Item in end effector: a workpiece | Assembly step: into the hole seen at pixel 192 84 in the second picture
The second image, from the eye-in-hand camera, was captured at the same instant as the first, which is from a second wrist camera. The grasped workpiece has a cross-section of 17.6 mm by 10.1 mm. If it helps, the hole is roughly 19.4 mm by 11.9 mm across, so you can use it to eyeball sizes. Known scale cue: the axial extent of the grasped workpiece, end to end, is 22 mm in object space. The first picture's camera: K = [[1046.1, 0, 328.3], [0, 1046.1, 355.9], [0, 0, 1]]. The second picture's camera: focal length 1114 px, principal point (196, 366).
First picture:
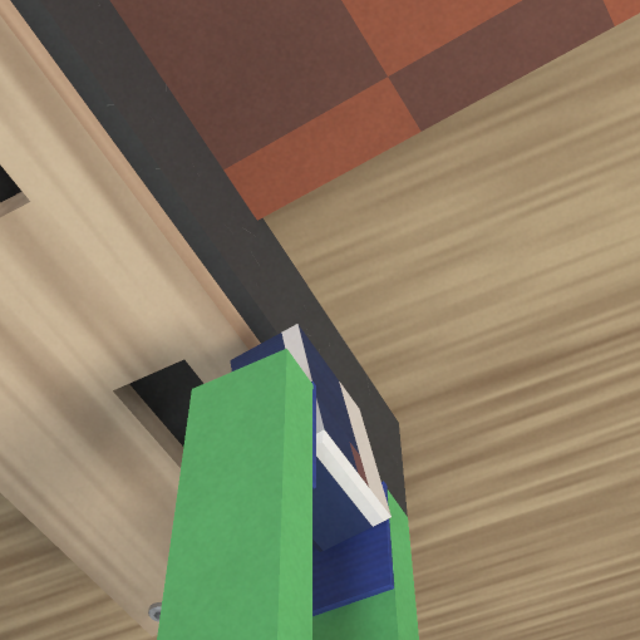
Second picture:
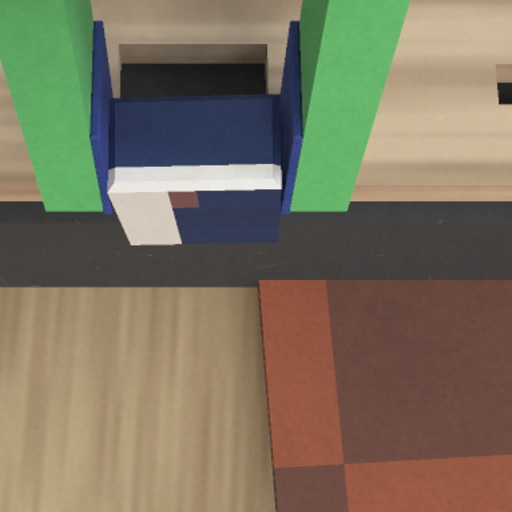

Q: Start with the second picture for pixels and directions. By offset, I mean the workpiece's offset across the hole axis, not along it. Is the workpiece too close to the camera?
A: Yes.
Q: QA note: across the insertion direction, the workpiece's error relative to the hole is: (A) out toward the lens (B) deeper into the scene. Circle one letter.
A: A
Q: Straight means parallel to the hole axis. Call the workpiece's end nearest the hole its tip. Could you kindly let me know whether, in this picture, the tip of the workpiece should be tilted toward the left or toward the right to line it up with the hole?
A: The tip should be tilted toward the left.
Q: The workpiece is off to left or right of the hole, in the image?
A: Right
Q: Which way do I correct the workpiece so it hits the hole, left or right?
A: left
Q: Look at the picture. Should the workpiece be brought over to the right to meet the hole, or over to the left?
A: left
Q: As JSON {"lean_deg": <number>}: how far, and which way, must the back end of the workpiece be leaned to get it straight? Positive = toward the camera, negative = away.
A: {"lean_deg": -9}
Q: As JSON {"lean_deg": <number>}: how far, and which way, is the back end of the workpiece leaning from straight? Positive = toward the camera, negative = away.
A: {"lean_deg": 9}
